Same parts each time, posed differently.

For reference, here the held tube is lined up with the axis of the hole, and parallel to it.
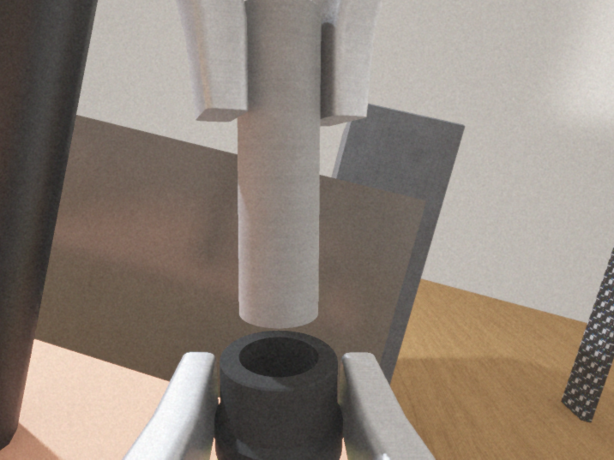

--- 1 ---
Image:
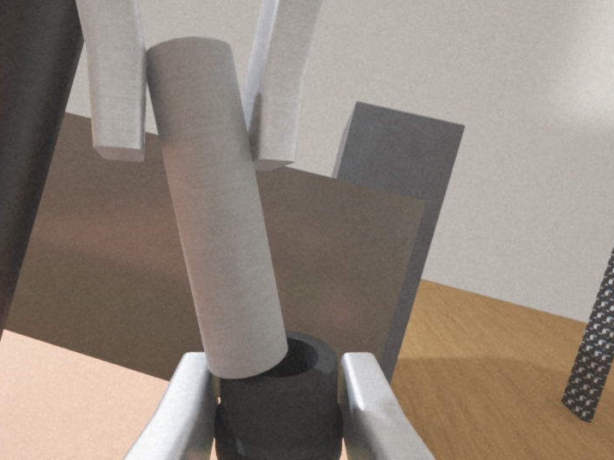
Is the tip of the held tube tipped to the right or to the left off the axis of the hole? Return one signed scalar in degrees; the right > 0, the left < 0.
10.3

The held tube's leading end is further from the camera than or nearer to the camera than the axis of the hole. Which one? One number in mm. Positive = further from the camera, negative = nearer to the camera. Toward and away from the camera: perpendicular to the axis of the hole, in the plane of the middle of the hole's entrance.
-3

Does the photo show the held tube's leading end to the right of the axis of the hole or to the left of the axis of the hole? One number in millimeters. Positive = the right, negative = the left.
-8
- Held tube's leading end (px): (248, 354)
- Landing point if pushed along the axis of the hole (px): (248, 361)
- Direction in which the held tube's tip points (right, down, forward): [0.18, 0.98, 0.11]

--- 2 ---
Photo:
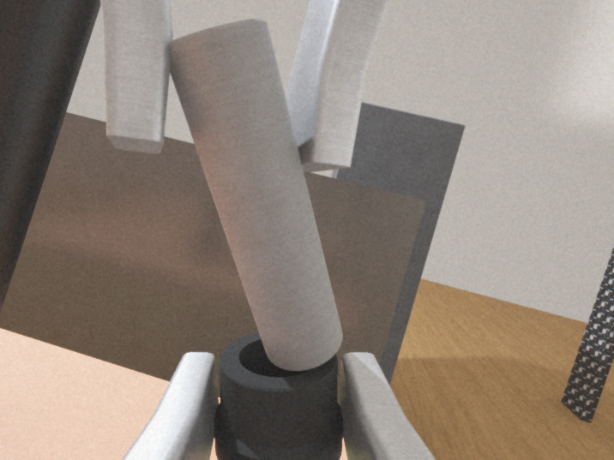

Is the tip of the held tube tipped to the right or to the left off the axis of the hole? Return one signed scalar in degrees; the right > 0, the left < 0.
13.9

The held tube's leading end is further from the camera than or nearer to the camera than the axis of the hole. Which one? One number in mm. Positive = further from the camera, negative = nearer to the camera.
0

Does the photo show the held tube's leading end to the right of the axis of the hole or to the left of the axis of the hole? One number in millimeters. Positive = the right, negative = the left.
6
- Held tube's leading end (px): (303, 339)
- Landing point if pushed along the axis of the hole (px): (303, 356)
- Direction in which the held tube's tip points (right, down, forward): [0.25, 0.90, 0.35]

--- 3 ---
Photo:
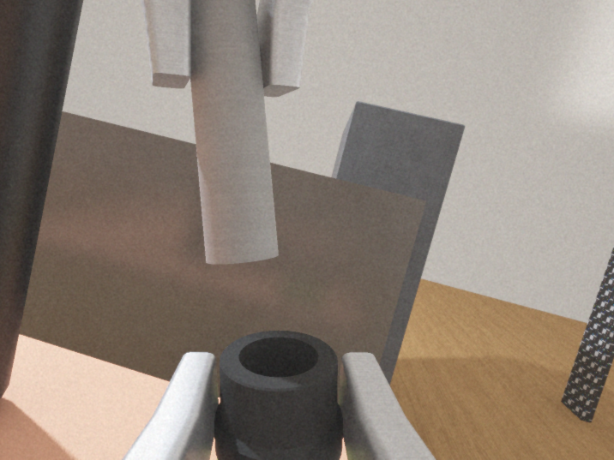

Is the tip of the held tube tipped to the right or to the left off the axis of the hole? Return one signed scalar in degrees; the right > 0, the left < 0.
4.9

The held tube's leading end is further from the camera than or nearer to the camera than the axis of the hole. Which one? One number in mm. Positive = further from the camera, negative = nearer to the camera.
10

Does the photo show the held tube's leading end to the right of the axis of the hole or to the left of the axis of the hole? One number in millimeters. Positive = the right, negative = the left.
-9
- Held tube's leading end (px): (242, 258)
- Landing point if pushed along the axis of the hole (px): (243, 337)
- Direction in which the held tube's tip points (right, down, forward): [0.09, 1.00, -0.02]

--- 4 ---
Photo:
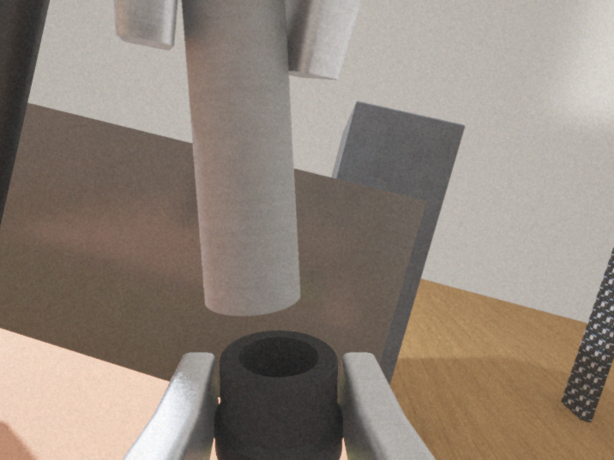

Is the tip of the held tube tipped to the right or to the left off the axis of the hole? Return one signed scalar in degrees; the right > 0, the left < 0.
3.2

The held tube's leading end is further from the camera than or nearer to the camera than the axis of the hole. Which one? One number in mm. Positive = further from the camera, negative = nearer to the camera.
-14

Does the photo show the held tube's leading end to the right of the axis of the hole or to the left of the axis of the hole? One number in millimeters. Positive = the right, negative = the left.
-6
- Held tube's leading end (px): (253, 296)
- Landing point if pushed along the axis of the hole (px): (253, 389)
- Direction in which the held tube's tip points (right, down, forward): [0.06, 0.99, 0.10]

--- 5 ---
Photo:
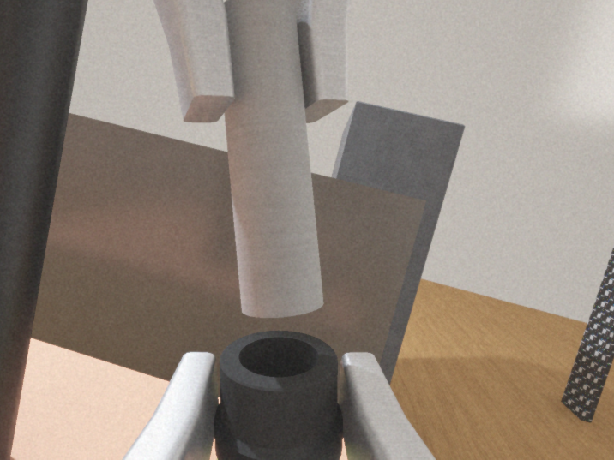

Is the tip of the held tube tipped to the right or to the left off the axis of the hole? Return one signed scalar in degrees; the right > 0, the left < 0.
5.4

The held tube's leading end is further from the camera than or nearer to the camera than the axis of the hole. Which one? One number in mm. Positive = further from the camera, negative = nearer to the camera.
-3

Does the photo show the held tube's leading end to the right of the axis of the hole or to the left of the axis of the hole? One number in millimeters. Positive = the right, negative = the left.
1
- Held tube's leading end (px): (282, 305)
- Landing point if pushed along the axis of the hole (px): (282, 361)
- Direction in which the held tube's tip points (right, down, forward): [0.09, 1.00, -0.03]
